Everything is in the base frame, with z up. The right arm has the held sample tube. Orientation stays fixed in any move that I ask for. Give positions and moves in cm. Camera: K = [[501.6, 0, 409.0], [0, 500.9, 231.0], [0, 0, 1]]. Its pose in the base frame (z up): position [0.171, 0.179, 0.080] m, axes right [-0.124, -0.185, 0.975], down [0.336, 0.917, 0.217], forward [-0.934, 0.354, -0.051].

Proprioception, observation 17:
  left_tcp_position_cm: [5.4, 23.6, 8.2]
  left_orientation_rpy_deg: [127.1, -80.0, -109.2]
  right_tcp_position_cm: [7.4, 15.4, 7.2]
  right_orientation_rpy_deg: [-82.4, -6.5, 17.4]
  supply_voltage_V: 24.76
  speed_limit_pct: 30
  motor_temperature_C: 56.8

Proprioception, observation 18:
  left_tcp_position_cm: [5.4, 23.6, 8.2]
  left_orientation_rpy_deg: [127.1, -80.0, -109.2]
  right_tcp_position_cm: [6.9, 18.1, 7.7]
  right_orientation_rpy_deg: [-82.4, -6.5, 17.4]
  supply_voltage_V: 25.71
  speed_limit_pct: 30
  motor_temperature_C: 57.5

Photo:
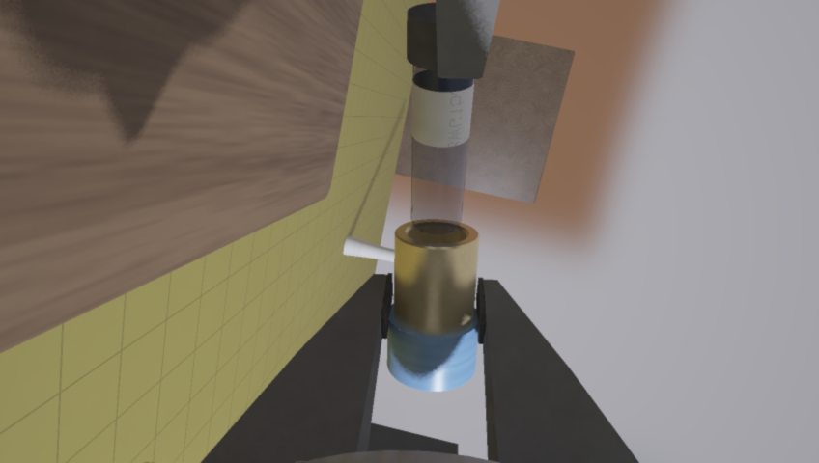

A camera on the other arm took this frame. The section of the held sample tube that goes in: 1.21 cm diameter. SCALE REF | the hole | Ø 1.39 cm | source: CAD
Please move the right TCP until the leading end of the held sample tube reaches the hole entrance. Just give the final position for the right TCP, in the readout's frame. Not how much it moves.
[7.2, 18.3, 7.8]
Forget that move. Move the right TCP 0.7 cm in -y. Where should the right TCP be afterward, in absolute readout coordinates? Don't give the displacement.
[6.9, 17.4, 7.7]
